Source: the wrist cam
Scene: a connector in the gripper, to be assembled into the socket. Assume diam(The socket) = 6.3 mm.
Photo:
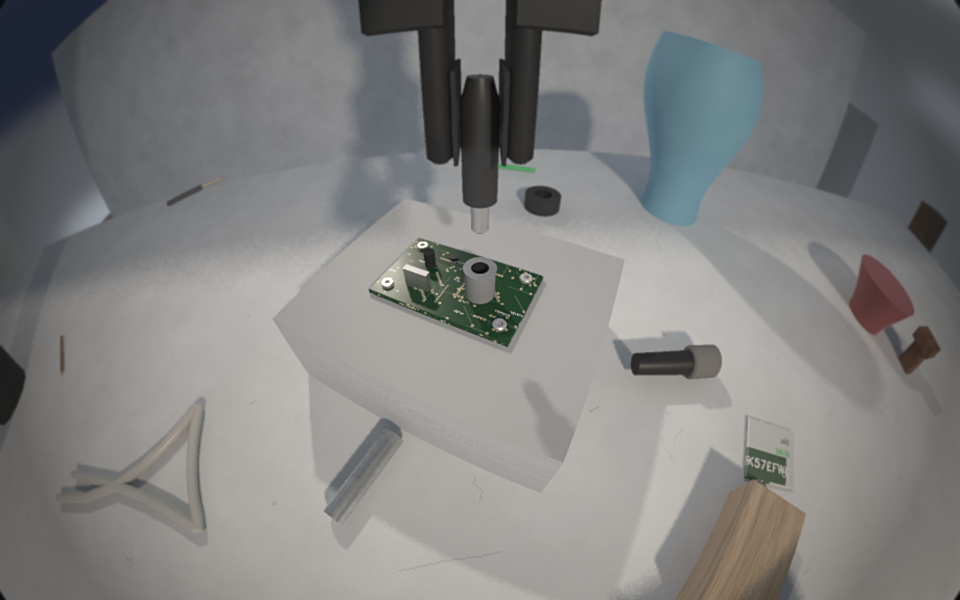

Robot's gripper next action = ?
It's lined up and straight, so push it straight in.
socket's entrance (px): (480, 268)
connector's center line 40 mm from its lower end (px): (480, 102)
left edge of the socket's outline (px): (470, 268)
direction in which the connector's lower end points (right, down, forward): [0.00, 0.69, 0.73]
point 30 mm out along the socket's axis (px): (480, 189)
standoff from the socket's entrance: 15.5 mm
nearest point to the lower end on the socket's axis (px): (480, 230)
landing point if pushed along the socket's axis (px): (480, 268)
